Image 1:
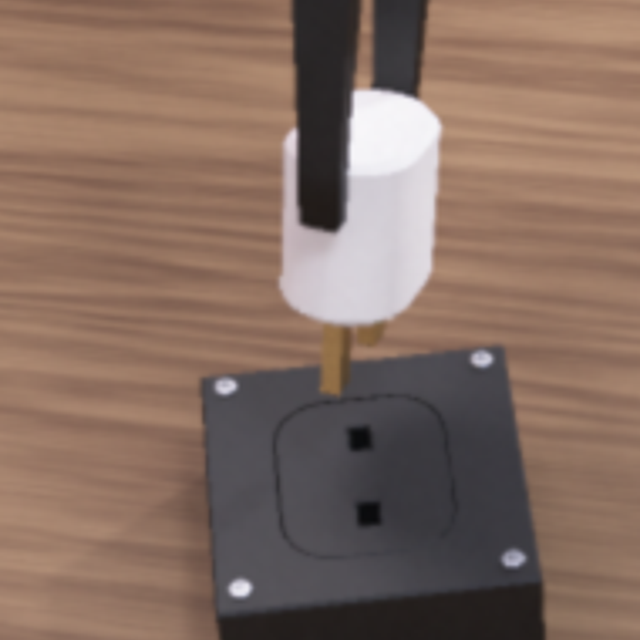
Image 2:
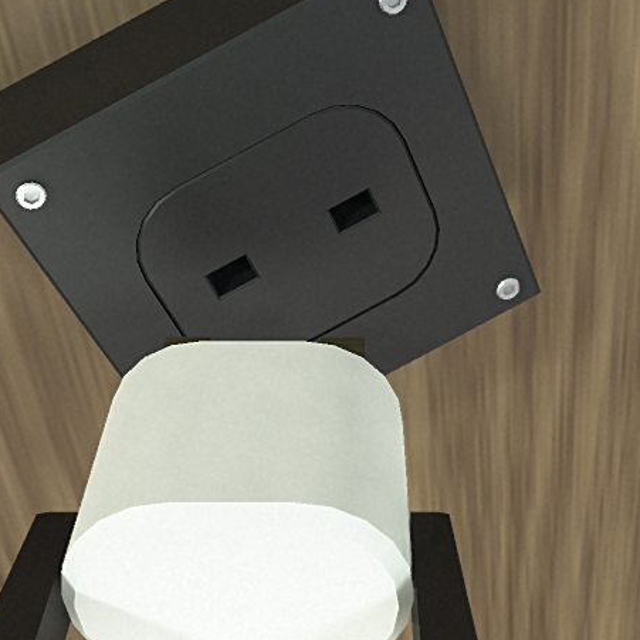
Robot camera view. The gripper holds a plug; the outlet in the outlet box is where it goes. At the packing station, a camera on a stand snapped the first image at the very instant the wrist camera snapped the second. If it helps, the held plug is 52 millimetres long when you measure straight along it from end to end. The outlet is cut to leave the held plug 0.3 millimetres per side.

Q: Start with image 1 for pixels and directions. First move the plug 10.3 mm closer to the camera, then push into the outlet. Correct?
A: No. Tilt the plug's tail end 8° left and 14° closer to the camera, pivoting on its leading end. Twist it 24° counterclockwise, as seen from its tail end. Then make that move, and push it straight in.

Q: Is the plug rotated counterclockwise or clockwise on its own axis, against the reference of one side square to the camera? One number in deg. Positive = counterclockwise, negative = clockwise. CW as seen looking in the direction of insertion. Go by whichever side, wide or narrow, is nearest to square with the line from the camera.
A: -18
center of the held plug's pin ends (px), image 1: [353, 364]
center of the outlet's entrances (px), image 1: [363, 474]
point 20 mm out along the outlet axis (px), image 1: [355, 406]
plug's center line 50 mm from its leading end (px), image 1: [363, 136]
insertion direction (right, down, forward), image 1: [0.03, 0.60, 0.80]
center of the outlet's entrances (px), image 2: [293, 244]
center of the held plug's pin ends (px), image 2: [266, 347]
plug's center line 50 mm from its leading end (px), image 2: [238, 593]
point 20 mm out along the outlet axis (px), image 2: [326, 308]
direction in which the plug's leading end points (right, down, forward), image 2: [0.00, -0.56, 0.83]
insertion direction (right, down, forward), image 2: [-0.28, -0.56, 0.78]
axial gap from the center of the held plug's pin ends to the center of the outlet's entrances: 22.1 mm
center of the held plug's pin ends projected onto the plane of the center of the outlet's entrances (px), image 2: [235, 273]
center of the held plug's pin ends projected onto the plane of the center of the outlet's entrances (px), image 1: [361, 439]
